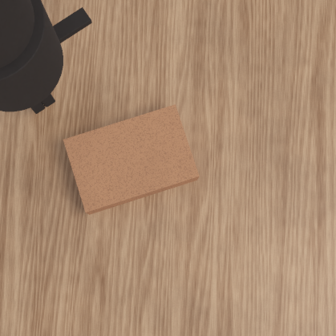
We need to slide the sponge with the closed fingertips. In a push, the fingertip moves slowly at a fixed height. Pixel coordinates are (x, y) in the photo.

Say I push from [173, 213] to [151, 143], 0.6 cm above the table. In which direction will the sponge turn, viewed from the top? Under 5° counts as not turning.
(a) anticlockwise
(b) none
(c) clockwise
a
